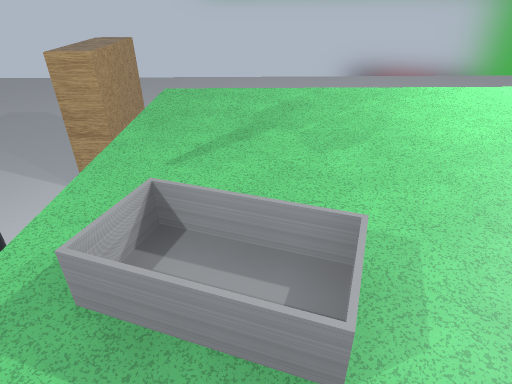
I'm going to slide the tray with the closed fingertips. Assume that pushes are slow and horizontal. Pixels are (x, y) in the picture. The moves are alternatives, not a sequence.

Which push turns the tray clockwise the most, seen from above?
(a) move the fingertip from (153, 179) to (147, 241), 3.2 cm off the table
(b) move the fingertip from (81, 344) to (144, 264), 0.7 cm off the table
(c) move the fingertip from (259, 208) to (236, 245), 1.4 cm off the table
(b)

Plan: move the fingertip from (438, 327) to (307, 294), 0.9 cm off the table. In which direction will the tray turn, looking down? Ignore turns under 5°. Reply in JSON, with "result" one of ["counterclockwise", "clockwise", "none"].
{"result": "none"}

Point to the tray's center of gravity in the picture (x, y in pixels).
(224, 267)

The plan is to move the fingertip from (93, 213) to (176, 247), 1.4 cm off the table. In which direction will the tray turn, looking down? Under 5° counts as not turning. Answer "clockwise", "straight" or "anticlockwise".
straight

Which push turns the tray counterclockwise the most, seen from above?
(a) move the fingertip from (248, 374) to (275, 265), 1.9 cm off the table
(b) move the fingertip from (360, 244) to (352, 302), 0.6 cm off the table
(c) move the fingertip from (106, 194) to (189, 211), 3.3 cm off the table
(a)

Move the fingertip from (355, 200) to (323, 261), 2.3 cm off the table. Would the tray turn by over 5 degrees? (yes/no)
yes

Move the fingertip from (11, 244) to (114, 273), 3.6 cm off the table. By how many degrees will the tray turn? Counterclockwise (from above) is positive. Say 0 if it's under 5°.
12

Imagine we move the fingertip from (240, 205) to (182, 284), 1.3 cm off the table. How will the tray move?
It slides, and turns counterclockwise by about 30° (seen from above).

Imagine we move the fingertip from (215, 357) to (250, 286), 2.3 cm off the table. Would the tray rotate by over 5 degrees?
Yes
